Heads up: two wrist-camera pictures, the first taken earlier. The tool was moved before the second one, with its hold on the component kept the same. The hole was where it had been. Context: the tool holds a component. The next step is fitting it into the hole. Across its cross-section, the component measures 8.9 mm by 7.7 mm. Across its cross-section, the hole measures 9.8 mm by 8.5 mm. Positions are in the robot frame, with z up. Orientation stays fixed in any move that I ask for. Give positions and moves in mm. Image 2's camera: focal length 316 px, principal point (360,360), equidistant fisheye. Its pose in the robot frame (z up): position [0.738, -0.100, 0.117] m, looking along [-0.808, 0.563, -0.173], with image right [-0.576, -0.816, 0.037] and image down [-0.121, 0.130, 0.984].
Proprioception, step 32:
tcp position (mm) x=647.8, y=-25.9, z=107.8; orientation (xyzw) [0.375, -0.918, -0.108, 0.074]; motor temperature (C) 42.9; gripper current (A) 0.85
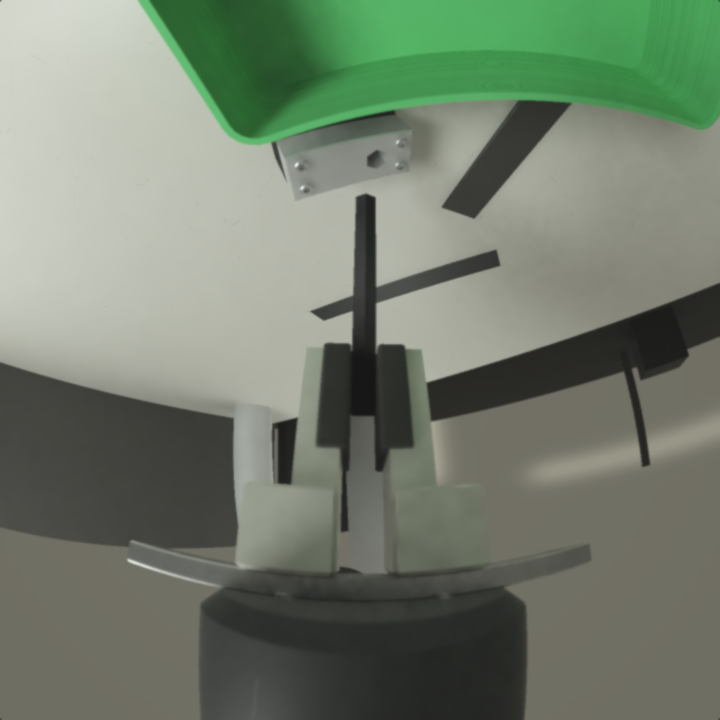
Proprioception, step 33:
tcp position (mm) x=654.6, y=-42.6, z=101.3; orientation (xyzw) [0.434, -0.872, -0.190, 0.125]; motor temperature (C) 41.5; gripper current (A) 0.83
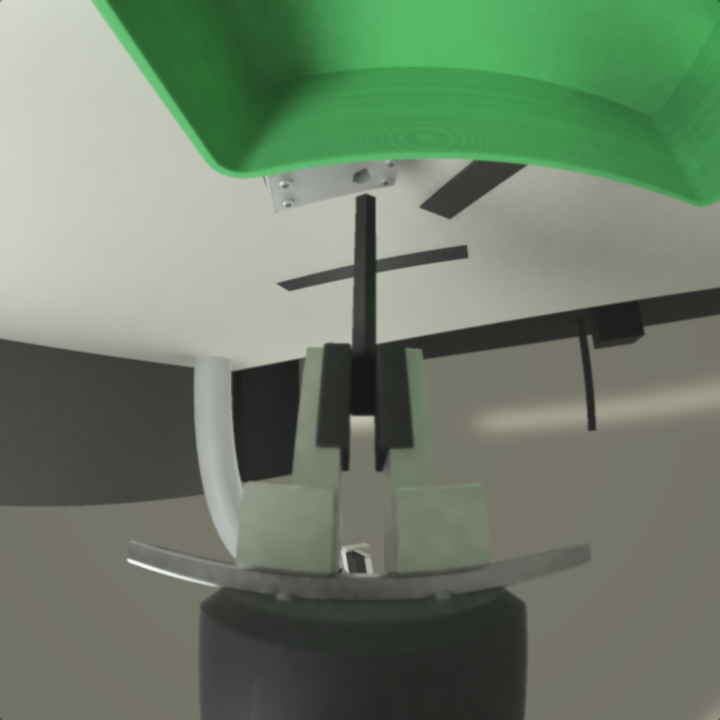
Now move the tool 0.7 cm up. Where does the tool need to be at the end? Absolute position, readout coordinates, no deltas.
x=654.6, y=-42.6, z=108.3
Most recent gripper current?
0.83 A
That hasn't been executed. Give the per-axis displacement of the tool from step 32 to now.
x=6.8, y=-16.7, z=-6.5
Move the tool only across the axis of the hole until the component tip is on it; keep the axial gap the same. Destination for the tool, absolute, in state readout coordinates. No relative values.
x=656.9, y=-46.7, z=100.8
